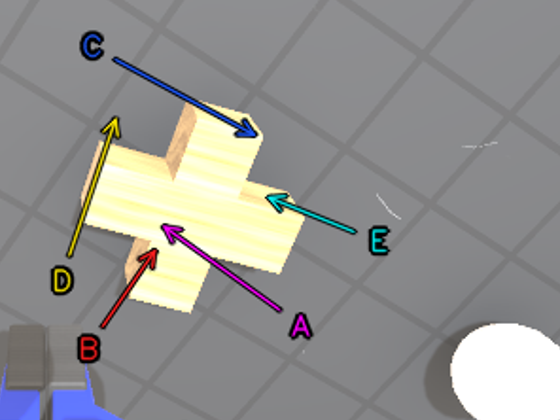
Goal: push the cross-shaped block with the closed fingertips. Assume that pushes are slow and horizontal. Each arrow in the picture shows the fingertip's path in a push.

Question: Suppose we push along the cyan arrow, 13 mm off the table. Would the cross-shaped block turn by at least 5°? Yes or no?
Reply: Yes
